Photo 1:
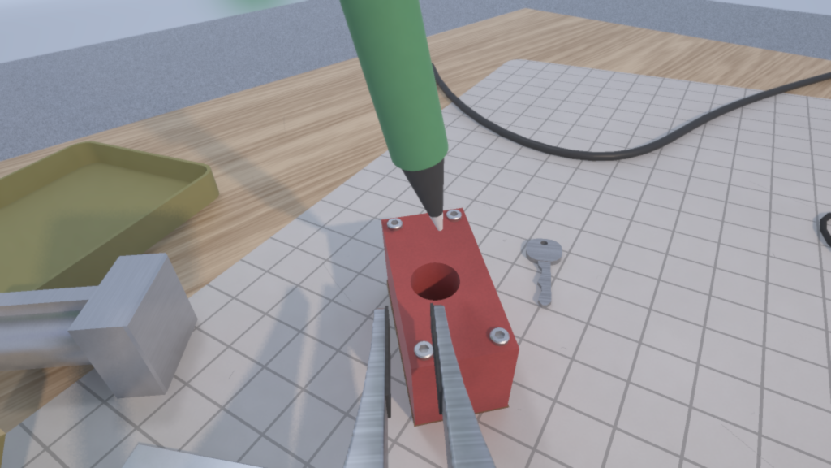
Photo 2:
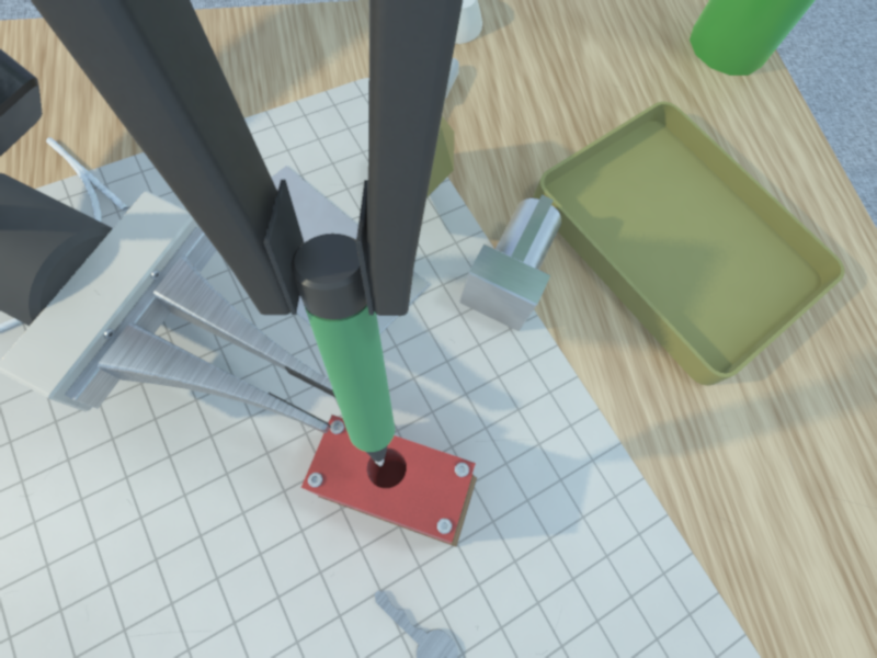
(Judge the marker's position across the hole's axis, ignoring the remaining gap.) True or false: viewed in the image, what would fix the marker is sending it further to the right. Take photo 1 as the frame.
False
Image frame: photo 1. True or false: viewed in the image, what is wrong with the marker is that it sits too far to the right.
True
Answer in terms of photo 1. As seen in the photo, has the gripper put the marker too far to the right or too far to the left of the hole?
It has put it too far to the right.
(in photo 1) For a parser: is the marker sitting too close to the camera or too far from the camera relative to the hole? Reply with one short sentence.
It is too far from the camera.
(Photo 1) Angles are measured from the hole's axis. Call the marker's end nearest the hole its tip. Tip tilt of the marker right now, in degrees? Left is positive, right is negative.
-10°
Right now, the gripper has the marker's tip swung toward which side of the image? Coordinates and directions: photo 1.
Right
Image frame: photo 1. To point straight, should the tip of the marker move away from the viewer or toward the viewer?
toward
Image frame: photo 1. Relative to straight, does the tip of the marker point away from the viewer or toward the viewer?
away
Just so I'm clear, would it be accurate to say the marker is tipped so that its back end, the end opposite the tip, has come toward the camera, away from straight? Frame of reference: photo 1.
Yes
